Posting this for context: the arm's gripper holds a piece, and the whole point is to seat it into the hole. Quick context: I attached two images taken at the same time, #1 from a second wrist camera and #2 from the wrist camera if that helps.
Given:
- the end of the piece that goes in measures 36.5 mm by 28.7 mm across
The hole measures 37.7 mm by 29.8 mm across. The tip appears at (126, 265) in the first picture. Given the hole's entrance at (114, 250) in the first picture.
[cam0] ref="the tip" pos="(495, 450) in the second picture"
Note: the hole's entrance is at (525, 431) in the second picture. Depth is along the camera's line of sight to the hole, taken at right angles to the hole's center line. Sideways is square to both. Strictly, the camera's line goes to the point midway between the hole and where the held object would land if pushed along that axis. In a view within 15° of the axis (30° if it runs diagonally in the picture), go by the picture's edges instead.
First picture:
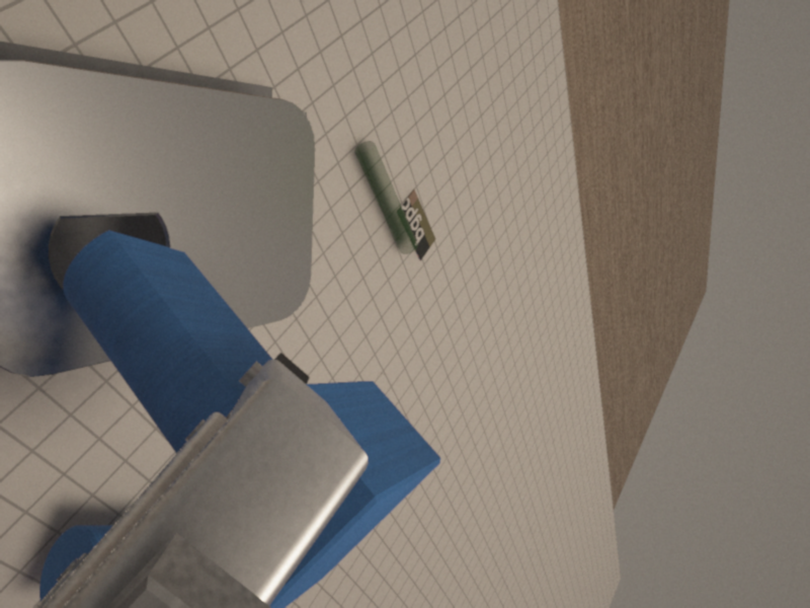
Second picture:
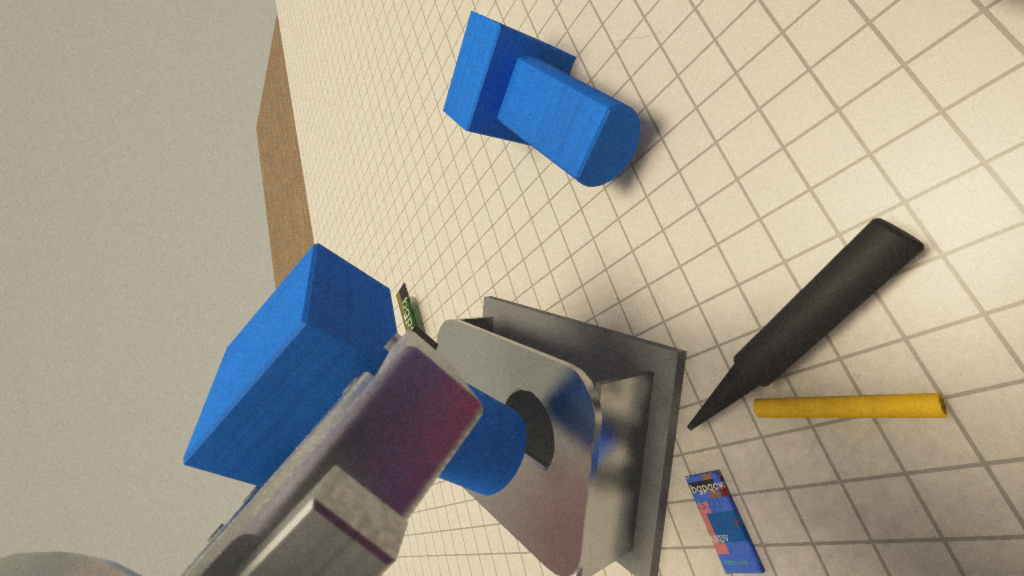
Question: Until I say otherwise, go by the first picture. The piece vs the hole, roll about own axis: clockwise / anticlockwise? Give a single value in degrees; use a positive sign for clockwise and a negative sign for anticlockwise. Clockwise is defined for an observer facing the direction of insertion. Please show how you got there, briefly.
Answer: Across its tip, its midline runs from (99, 297) to (153, 232)
Matched to the hole, that would run from (115, 296) to (137, 231)
So it's rolled about 24° clockwise
Answer: 24
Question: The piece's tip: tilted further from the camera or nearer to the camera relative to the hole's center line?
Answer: Nearer
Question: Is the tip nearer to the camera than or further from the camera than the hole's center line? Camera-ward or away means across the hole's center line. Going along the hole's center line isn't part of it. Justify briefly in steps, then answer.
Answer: The first picture: tip at (126, 265), hole at (114, 250)
The second picture: tip at (495, 450), hole at (525, 431)
Let g be the gap along the axis, d the offset away from the first picture's camera, and s the offset downward in the first picture
s ≈ 3.2 mm
In the first picture it looks 4.3 mm out along the axis: 0.46 g + 0.89 d - 0.01 s = 4.3
In the second picture it looks 14.2 mm out along the axis: 0.8 g + 0.33 d - 0.5 s = 14.2
Solving: g = 22.5 mm, d = -6.8 mm
Answer: Nearer
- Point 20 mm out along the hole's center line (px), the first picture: (146, 260)
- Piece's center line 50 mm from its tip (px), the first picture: (221, 388)
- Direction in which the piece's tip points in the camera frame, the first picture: [-0.66, -0.69, 0.30]
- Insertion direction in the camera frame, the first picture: [-0.79, -0.21, 0.58]
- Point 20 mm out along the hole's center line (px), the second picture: (489, 441)
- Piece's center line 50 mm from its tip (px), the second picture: (400, 405)
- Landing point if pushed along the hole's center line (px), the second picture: (535, 437)
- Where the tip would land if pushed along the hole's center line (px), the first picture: (90, 252)
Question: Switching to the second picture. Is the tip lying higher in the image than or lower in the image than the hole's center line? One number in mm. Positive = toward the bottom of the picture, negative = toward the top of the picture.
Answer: 4.0
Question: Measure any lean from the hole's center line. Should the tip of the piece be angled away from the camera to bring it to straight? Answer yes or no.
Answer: no
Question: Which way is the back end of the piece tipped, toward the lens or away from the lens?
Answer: Toward the lens
